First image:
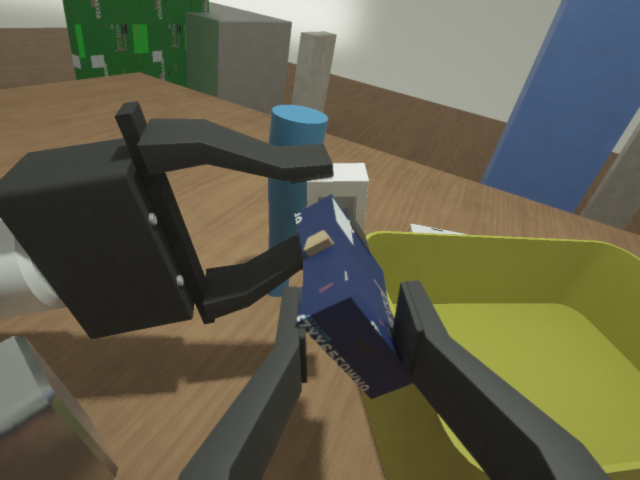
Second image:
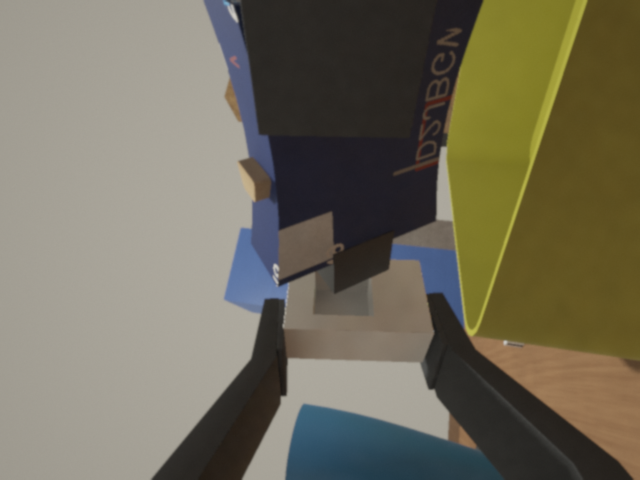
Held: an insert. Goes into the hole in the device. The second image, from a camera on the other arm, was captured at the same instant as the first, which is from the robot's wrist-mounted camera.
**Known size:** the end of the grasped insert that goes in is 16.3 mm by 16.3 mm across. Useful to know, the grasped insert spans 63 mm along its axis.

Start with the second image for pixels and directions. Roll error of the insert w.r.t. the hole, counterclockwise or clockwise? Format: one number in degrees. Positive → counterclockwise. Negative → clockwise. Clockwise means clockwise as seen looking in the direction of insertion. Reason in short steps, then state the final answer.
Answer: Across its leading end, its midline runs from (319,273) to (369,252)
Matched to the hole, that would run from (315,262) to (374,263)
So it's rolled about 31° counterclockwise
=> 31

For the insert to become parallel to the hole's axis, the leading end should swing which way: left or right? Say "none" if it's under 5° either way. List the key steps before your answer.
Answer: Leading end at (345,263)
30 mm back along its center line: (347,164)
If it were straight, that would be at (351,167)
The difference has a component of 4.4 px left
At about 4.78 px/mm, that's 4.4 / 4.78 = 0.9 mm
Its rear end leans asin(0.9 / 30) = 2° that way, so its leading end points right
=> none

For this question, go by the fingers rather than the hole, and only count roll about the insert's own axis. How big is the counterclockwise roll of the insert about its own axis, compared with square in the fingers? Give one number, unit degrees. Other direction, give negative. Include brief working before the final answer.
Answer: Across its leading end, its midline runs from (319,273) to (369,252)
Square in the fingers, that would run from (315,262) to (374,263)
So it's rolled about 31° counterclockwise
=> 31

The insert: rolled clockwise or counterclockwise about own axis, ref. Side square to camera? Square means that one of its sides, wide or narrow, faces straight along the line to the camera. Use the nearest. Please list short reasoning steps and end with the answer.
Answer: Across its leading end, its midline runs from (319,273) to (369,252)
Square to the camera, that would run from (315,262) to (374,263)
So it's rolled about 32° counterclockwise
=> Counterclockwise

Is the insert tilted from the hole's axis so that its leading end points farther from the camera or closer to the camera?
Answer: Closer
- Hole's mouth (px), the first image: (337,213)
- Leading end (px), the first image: (338,229)
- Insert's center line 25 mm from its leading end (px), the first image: (346,268)
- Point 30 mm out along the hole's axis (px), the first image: (341,257)
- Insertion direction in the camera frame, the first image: [-0.02, -0.61, 0.79]
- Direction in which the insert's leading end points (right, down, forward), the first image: [-0.06, -0.58, 0.81]
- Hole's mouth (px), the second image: (343,290)
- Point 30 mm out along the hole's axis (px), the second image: (348,210)
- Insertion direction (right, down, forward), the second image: [0.00, 0.71, 0.71]
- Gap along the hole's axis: 12.0 mm
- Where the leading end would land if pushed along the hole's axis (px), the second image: (343,290)
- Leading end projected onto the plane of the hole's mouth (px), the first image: (337,213)
